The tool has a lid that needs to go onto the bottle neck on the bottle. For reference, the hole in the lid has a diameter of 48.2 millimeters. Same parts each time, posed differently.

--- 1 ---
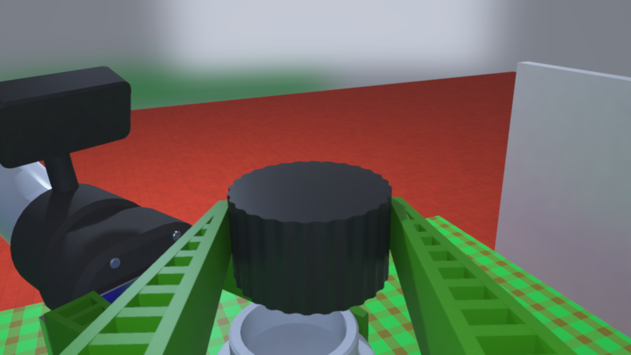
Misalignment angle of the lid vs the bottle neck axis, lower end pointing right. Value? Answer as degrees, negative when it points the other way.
0

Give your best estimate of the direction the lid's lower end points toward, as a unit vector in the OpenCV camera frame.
[0.02, 0.94, 0.34]

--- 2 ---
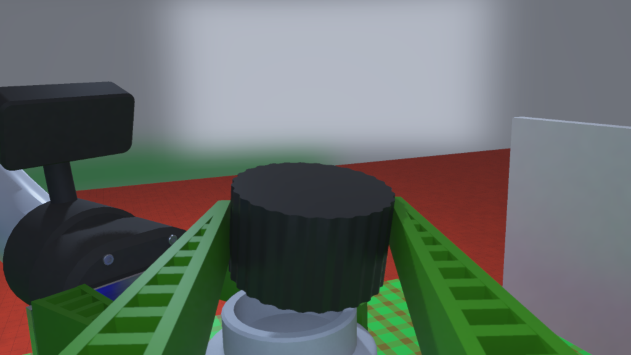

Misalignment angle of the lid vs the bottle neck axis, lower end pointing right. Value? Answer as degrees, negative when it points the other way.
-5

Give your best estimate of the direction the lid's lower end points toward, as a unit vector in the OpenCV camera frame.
[-0.08, 0.95, 0.30]
